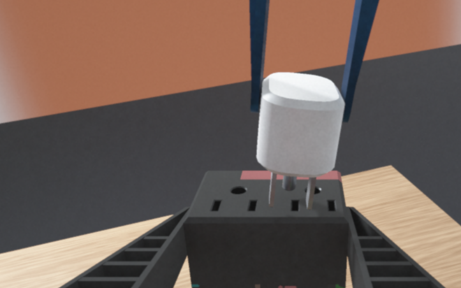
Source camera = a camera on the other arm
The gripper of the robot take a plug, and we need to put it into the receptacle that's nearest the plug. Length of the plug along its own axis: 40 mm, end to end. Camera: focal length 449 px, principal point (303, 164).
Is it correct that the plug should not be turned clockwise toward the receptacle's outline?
No
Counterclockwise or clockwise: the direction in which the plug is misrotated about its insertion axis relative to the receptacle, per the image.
counterclockwise
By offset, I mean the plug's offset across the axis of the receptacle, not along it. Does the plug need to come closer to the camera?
No.
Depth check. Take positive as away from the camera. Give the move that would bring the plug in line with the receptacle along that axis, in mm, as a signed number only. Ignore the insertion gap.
+4.2
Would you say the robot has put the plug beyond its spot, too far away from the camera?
No
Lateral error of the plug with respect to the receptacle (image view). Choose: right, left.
Left
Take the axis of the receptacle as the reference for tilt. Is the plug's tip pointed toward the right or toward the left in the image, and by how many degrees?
Toward the left, 7°
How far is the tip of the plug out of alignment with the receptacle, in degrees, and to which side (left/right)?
7 degrees, left
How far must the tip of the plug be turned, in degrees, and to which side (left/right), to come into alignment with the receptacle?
7 degrees, right
